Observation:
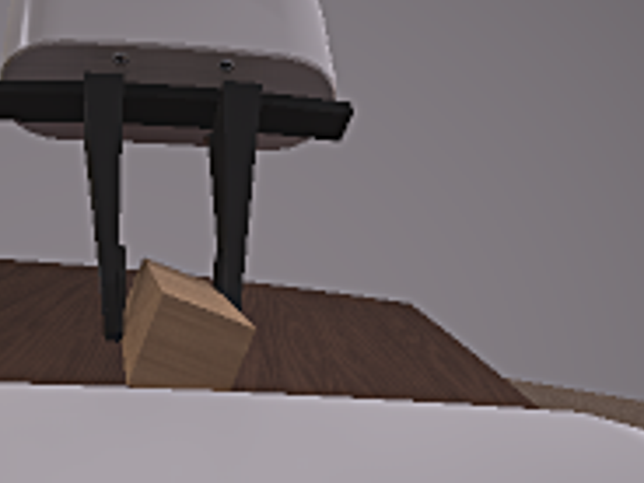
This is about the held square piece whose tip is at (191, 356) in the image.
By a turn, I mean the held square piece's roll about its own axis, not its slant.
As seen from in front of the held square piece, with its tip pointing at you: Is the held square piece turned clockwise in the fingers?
yes
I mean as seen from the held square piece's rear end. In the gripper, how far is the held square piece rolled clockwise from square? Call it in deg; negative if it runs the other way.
-18.2
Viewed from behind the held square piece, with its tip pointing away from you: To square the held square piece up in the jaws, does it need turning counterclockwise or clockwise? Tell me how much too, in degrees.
clockwise, 18.2°
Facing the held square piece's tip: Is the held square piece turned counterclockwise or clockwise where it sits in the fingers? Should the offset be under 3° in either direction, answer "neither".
clockwise
